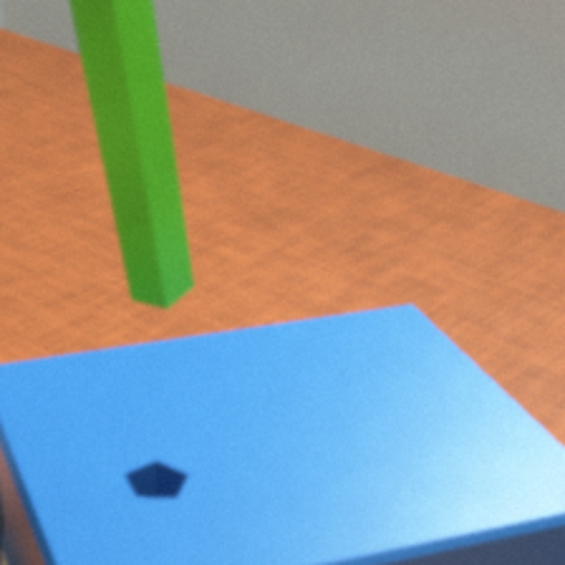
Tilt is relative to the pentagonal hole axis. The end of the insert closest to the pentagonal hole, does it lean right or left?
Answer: It leans right.
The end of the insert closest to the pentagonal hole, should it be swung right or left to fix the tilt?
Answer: It should be swung left.
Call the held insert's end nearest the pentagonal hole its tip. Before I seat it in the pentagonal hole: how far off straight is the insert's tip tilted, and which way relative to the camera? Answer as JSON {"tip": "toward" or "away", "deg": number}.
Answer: {"tip": "away", "deg": 16}
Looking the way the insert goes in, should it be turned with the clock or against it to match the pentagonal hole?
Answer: Against it
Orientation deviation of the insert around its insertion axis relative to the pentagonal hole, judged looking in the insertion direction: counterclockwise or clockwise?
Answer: clockwise
